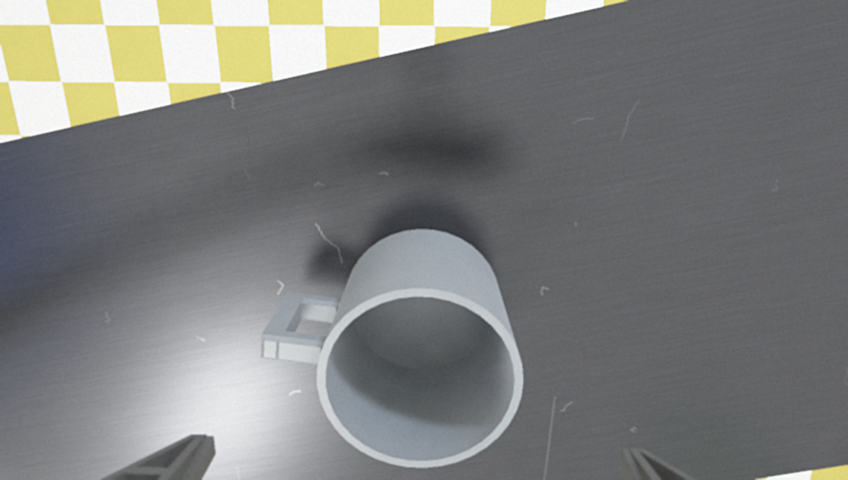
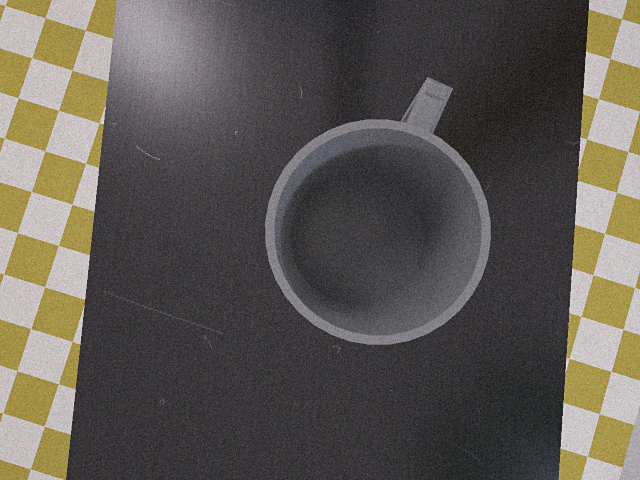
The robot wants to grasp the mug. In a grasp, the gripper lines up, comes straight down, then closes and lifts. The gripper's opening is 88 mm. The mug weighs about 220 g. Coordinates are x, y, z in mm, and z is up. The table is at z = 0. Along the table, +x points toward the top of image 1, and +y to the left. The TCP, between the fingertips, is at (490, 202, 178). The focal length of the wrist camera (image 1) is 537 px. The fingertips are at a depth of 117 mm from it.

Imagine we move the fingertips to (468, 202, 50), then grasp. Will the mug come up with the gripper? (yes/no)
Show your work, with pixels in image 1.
Open fingertips: (329, 295) and (521, 301)
Their height above the table: 50 mm
Way in: clear.
The fingers overlap it by 30 mm from their tips.
Width at the pads: 74 mm
Once gripped, the pads press on it about 20° from head-on.
Weight: about 220 g
Center of mass: (410, 329), 26 mm horizontally from the middle of where it's gripped
The pads can hold that.
Answer: yes

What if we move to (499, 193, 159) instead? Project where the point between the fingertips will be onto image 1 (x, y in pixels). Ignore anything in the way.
(458, 367)

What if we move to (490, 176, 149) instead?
(516, 376)

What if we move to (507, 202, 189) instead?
(415, 413)

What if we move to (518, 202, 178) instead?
(416, 333)
